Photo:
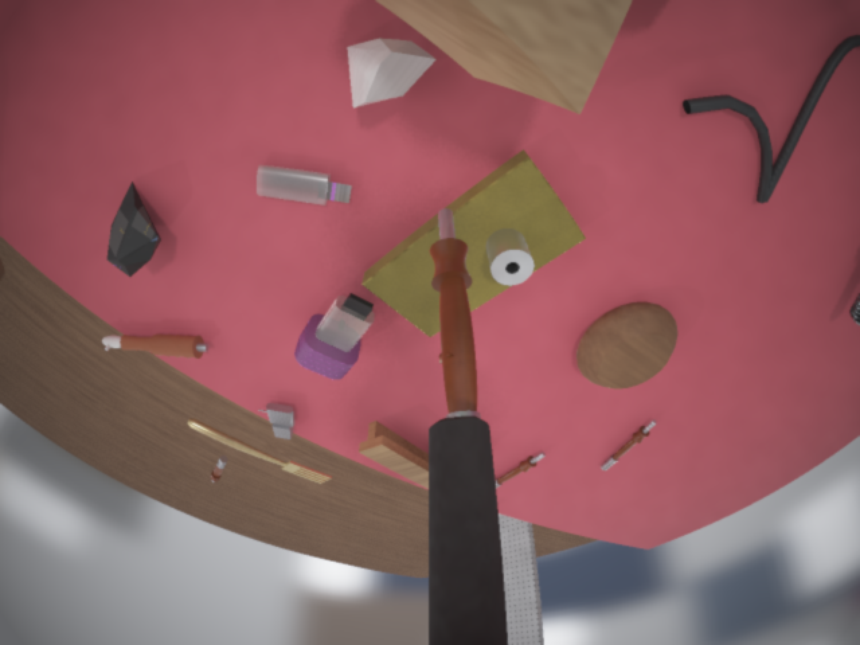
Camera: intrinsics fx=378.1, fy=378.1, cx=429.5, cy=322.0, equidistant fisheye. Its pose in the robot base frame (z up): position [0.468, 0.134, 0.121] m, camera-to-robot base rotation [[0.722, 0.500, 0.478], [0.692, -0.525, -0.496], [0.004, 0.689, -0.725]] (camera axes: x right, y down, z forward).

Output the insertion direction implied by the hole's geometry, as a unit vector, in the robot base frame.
[0.00, 0.00, -1.00]
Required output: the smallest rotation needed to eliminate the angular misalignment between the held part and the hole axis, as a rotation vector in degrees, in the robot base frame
[-12, -15, 0]
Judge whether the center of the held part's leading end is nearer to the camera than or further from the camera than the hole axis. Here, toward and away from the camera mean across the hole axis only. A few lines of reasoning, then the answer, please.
Tip at [445, 213], hole at [512, 268]
Gap along the axis ≈ 8.3 mm
Pushed straight in, it lands at [444, 200]
Its miss has a component of 80.6 px nearer to the camera
Scale that way ≈ 2.82 px/mm
Offset = 80.6 / 2.82 = 28.6 mm
Final answer: nearer
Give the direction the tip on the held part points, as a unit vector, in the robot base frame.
[-0.25, 0.20, -0.95]
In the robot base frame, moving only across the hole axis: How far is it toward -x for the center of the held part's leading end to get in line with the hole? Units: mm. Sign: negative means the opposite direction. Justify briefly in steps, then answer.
Move to the right ≈ 15.7 mm, along [0.51, 0.86, 0.00]
Move further from the camera ≈ 28.6 mm, along [0.86, -0.51, 0.00]
x: 15.7 × 0.51 + 28.6 × 0.86 = 32.6 mm
Final answer: -32.6
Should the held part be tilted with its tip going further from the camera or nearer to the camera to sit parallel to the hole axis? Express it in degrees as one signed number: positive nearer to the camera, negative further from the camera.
-19
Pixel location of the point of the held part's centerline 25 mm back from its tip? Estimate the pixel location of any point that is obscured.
[452, 292]
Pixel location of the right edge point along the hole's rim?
[519, 266]
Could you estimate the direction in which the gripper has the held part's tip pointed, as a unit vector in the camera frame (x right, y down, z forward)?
[-0.04, -0.88, 0.47]
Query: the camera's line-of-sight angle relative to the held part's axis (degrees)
46
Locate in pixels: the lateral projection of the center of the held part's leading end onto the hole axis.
[517, 283]
